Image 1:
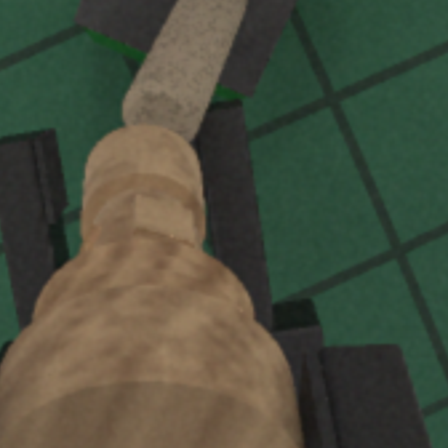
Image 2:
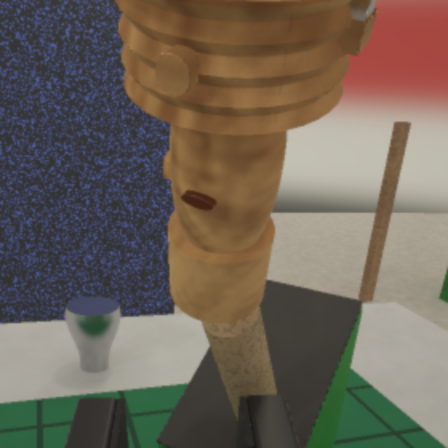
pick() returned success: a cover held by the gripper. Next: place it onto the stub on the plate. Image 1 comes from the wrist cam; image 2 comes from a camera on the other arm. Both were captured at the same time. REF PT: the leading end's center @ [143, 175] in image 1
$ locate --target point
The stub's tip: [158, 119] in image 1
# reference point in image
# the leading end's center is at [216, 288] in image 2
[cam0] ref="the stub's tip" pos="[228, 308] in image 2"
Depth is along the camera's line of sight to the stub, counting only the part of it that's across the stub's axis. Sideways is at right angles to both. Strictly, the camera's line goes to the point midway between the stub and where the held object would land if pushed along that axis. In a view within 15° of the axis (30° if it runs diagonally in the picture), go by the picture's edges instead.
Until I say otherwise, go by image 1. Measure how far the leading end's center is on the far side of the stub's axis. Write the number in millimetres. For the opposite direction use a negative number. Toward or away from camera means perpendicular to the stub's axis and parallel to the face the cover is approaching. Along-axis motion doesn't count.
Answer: +4.4

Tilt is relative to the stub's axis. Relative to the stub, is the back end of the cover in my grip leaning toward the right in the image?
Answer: Yes

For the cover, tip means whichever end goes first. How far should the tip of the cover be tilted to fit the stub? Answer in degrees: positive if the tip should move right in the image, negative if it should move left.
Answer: +12°

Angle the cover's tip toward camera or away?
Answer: toward
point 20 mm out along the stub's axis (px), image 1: [135, 170]
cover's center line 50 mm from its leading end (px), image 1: [144, 331]
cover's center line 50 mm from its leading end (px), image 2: [232, 79]
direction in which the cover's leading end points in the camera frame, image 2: [-0.01, 0.63, 0.78]
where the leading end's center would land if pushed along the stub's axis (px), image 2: [227, 322]
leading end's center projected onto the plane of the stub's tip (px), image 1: [158, 139]

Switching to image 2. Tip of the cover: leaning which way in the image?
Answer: Left

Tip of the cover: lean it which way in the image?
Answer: Right
